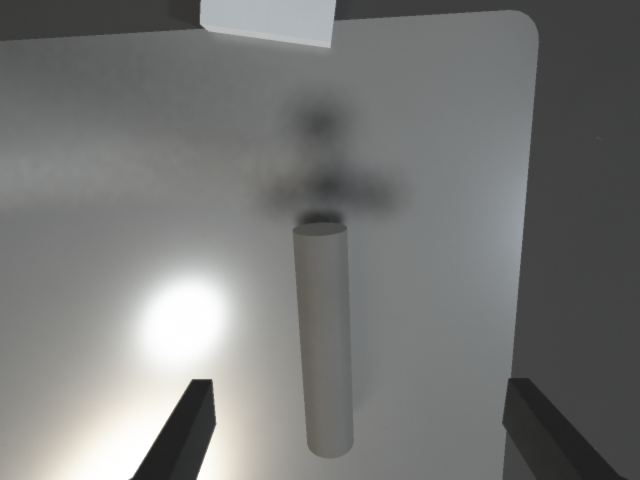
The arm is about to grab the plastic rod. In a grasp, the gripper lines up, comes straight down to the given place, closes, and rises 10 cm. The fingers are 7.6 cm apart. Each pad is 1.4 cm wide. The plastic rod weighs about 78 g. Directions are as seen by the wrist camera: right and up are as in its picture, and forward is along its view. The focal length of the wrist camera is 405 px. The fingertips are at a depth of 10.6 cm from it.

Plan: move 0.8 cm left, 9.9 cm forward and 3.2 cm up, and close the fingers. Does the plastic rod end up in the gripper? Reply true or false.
false
